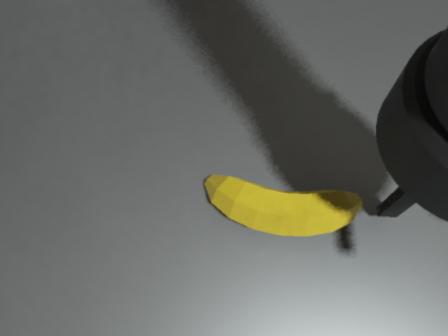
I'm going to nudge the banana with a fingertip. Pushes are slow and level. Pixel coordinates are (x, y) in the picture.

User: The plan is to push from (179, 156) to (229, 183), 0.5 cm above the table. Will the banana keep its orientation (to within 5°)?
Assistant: Yes.
